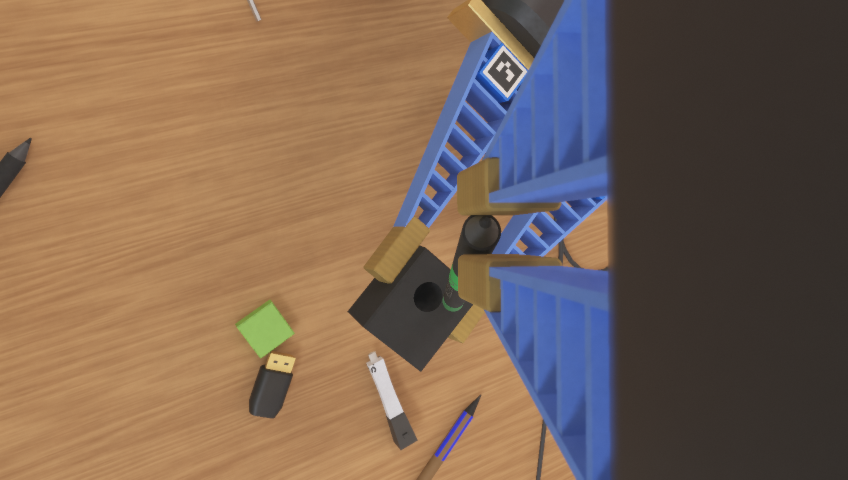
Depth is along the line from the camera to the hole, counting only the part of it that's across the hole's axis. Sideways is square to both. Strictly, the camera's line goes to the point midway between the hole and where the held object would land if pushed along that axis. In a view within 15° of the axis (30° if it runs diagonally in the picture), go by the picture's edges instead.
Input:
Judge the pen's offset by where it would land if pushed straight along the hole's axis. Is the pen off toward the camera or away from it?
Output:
away
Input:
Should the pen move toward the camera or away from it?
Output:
toward
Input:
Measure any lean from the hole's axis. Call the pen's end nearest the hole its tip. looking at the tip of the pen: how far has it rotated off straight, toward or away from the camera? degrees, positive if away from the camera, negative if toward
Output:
+26°
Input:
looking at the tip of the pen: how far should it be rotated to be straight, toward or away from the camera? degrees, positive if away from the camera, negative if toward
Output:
-26°
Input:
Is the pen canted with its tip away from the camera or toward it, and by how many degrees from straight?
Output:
Tip away from the camera, 26°
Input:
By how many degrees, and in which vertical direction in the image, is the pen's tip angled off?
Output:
7° down
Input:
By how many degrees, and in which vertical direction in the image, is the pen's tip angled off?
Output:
7° down
